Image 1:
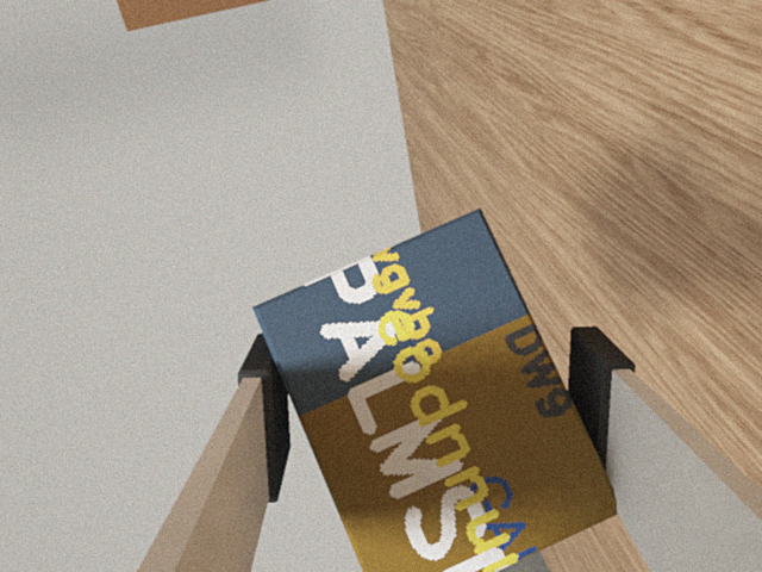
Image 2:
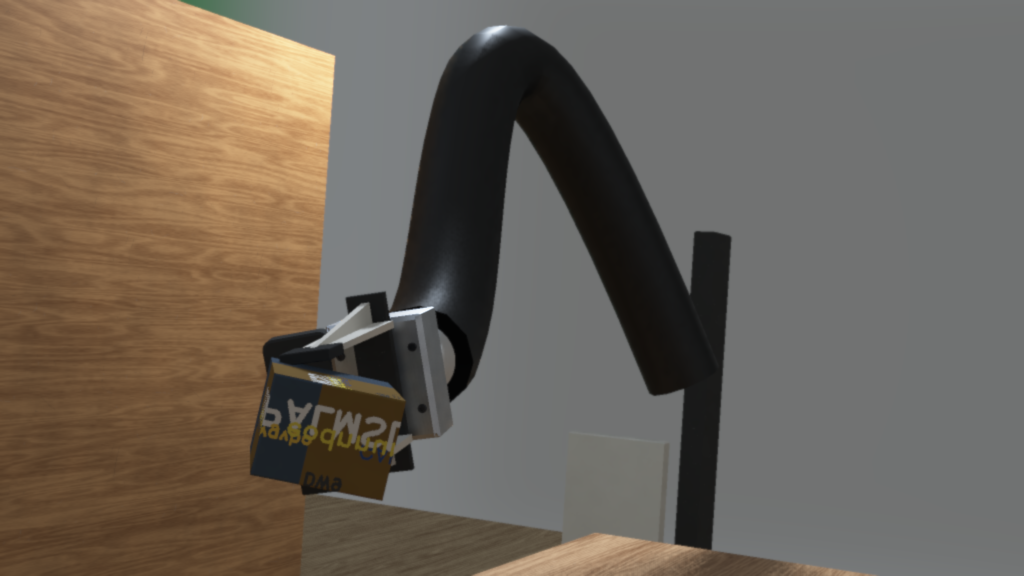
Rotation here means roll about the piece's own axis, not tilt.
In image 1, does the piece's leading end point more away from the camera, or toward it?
away

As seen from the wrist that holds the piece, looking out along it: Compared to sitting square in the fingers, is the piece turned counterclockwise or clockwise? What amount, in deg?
23° counterclockwise

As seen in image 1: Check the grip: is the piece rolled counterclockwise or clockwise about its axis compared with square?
counterclockwise
